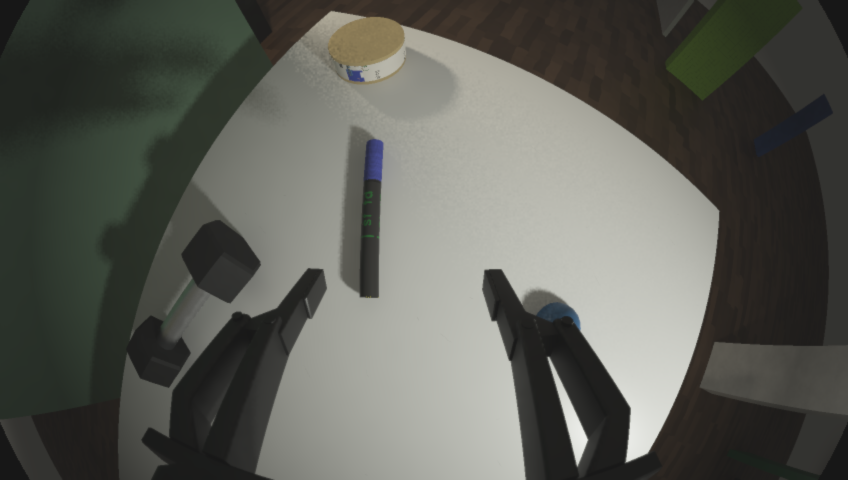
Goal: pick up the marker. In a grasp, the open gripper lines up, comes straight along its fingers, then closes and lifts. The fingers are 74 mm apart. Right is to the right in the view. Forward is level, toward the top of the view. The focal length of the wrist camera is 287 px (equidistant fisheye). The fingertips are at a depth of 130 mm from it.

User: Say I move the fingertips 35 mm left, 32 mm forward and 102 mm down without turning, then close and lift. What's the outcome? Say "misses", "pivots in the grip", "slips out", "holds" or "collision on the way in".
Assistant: holds
